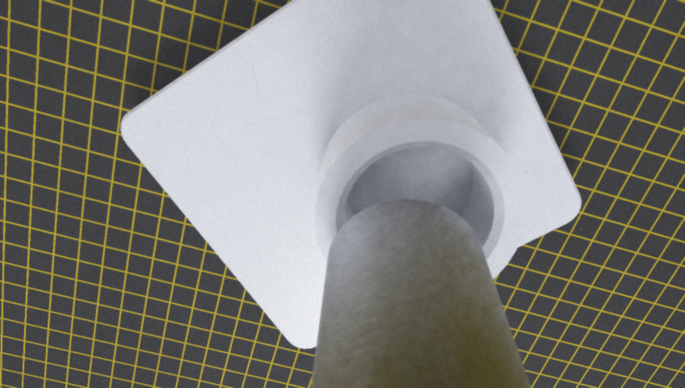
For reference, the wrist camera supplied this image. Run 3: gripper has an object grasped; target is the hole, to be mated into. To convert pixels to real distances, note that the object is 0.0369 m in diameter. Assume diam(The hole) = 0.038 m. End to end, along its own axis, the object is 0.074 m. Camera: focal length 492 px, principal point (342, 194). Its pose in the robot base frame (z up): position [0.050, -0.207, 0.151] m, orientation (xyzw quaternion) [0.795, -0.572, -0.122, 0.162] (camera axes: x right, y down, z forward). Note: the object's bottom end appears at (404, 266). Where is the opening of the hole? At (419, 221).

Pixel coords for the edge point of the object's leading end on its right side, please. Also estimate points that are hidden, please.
(482, 252)
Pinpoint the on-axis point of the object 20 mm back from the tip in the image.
(410, 326)
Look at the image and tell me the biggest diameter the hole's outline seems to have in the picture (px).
153
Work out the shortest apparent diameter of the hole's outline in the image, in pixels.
135
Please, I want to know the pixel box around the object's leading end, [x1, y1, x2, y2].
[327, 199, 483, 324]
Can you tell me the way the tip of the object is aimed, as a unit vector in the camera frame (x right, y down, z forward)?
[0.05, -0.48, 0.88]
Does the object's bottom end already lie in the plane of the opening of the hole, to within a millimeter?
No
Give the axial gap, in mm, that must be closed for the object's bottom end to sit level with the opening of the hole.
9.4 mm
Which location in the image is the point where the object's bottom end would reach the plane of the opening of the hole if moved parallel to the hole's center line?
(400, 247)
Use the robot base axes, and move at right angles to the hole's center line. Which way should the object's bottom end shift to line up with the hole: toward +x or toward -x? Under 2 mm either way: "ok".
+x
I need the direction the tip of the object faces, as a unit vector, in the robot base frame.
[0.10, -0.01, -1.00]
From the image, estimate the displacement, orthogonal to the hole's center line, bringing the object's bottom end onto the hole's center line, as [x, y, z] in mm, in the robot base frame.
[8.3, -2.0, 0.0]
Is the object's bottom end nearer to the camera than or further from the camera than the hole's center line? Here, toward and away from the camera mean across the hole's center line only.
Further
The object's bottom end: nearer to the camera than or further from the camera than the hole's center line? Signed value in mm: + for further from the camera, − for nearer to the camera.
5.8
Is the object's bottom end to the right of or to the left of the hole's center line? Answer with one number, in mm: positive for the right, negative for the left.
-6.2
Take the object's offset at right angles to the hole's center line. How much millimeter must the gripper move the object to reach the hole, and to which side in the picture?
6.2 mm to the right
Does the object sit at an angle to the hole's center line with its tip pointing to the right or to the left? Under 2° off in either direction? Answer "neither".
Right
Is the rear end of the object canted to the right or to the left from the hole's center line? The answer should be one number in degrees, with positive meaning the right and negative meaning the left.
-4
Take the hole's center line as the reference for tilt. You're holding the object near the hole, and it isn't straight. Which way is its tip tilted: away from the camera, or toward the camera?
toward
